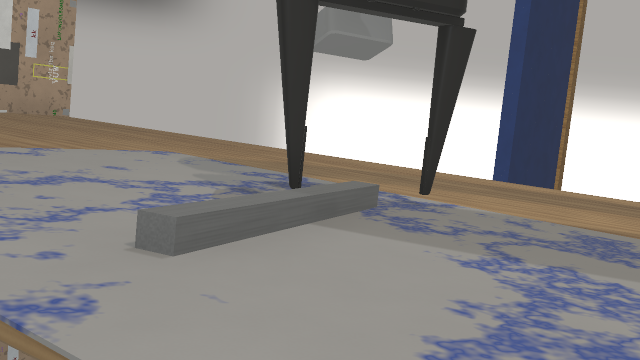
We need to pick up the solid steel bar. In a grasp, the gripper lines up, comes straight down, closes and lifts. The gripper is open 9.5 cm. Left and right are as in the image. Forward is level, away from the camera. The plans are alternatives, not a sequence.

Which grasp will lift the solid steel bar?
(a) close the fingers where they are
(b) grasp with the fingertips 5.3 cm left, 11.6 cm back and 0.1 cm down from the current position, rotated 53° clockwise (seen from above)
(b)

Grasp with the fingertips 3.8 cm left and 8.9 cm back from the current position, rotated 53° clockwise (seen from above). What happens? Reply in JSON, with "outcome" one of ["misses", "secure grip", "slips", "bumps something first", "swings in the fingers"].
{"outcome": "secure grip"}

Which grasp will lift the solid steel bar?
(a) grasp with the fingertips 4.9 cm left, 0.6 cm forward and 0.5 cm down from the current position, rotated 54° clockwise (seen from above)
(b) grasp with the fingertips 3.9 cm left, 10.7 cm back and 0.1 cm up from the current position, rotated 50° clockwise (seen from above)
(b)

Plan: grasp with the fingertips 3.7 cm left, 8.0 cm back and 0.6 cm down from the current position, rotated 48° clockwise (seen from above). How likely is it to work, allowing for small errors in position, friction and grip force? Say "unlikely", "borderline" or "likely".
likely
